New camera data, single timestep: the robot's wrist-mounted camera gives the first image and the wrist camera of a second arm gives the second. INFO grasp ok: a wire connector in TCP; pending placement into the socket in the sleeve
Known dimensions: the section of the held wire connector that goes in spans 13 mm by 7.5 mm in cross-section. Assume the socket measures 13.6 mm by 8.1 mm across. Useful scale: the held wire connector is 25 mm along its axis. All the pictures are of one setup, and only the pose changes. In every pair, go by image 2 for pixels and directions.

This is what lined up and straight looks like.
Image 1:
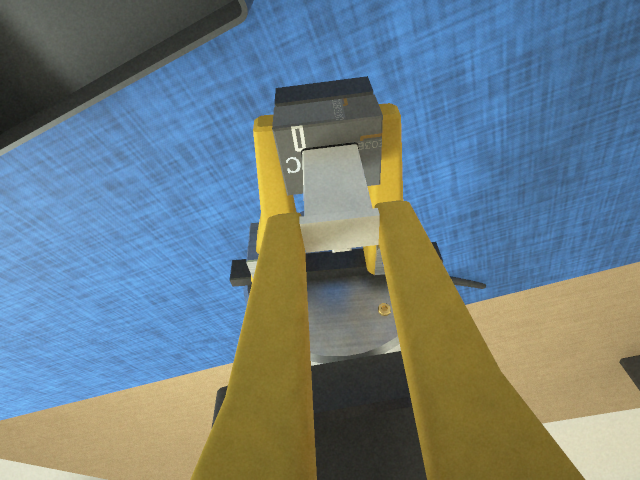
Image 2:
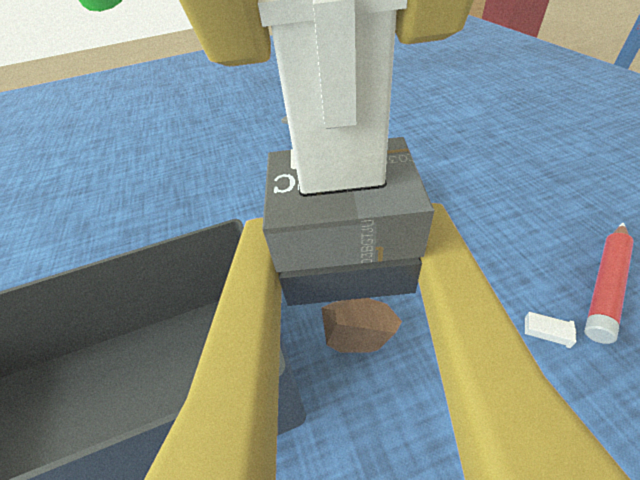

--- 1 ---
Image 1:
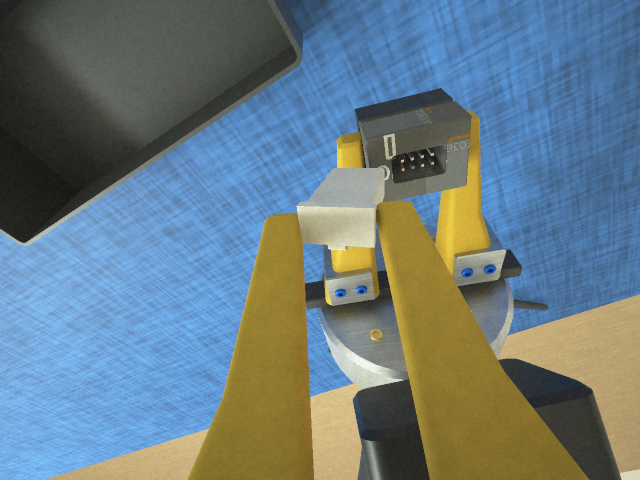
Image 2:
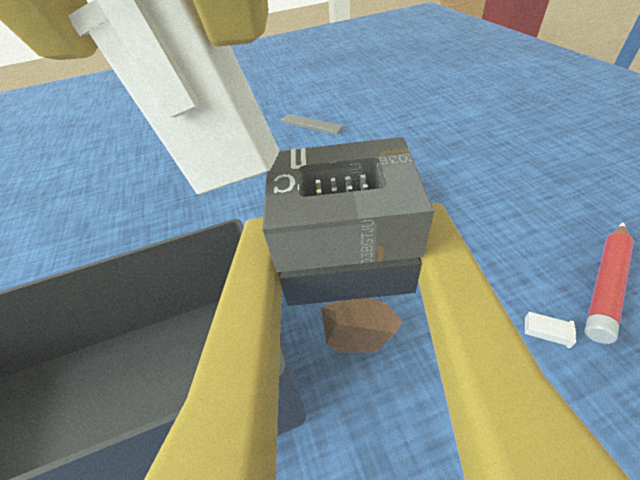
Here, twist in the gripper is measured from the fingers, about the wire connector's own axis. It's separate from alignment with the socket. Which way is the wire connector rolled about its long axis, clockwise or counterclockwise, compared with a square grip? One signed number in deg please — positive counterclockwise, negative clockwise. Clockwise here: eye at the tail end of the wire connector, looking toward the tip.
-2
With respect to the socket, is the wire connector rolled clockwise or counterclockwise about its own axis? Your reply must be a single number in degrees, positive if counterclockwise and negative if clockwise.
-6

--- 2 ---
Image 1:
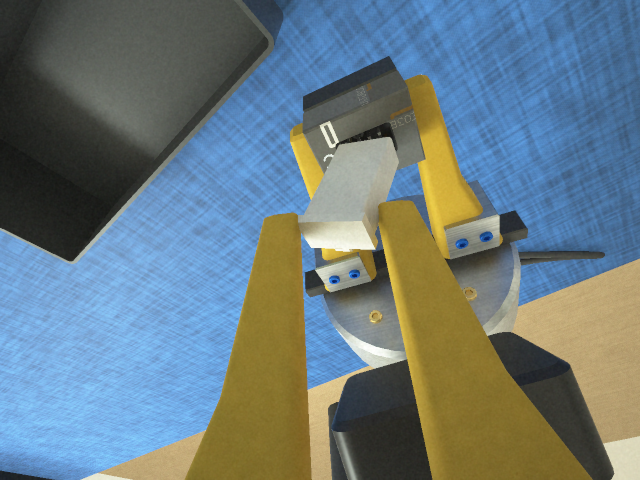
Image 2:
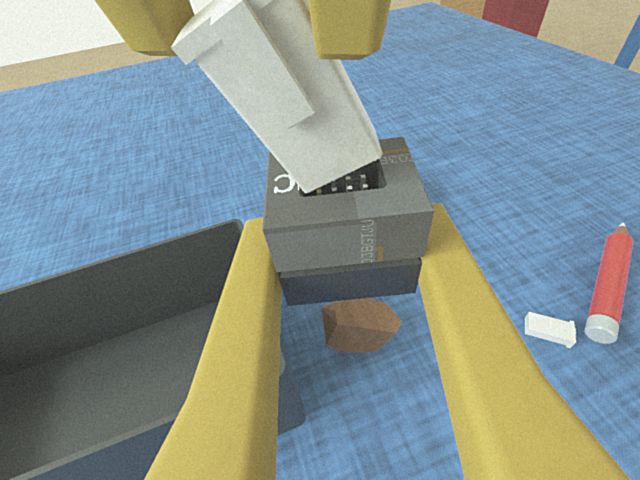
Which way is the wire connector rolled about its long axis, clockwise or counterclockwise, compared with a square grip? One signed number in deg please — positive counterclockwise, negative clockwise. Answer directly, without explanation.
20
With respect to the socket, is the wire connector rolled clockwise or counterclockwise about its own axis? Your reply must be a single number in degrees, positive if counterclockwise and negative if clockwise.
0
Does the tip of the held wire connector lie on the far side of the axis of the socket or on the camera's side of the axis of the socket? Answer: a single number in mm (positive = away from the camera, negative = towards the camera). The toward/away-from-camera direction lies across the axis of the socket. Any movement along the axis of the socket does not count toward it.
0

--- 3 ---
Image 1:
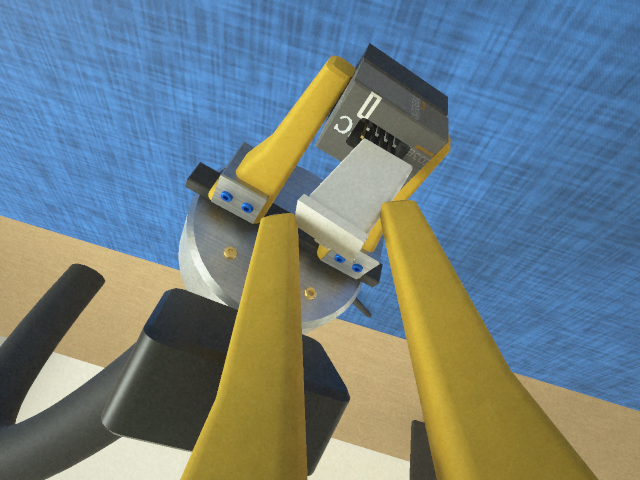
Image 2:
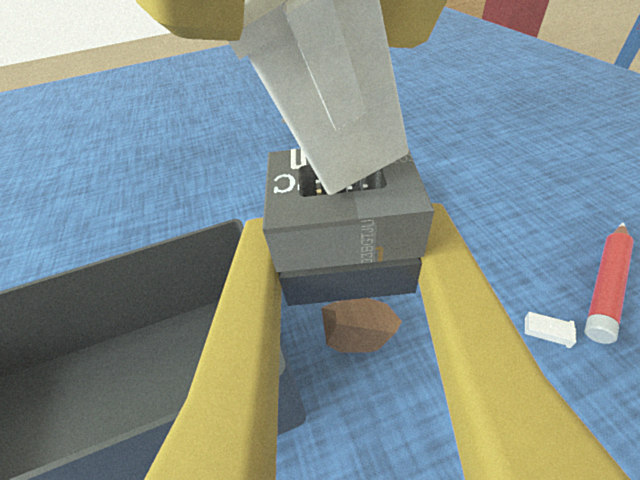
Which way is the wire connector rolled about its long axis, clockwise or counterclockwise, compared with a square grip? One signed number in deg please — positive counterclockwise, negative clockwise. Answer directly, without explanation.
-19
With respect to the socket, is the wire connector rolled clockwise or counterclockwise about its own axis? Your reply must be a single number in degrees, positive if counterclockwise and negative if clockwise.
14
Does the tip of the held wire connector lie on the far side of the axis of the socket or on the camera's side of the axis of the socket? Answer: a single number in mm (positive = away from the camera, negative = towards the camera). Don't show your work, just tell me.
-1

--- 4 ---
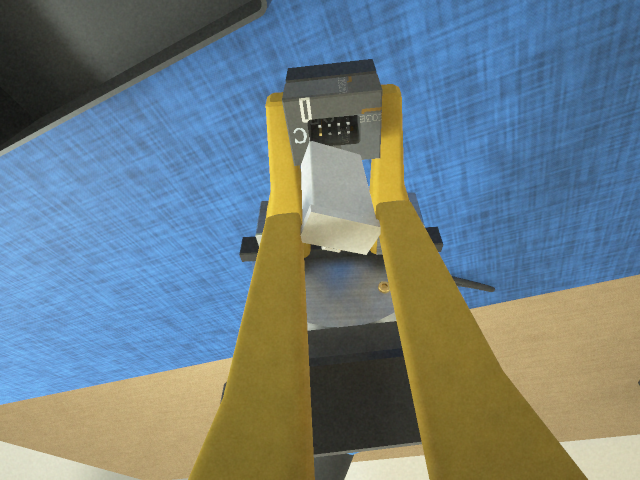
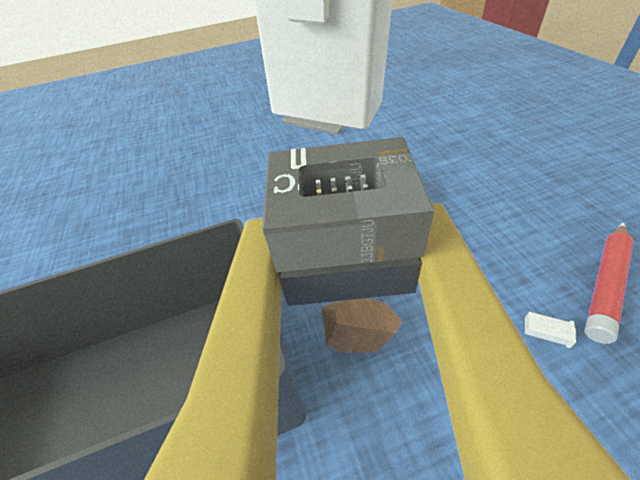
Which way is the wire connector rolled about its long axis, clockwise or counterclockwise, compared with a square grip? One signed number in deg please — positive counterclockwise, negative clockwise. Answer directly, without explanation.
-25
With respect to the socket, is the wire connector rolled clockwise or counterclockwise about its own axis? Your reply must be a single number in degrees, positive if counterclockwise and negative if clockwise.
-25
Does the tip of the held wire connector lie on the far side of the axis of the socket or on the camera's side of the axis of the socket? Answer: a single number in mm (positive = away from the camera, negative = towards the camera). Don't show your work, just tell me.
-1
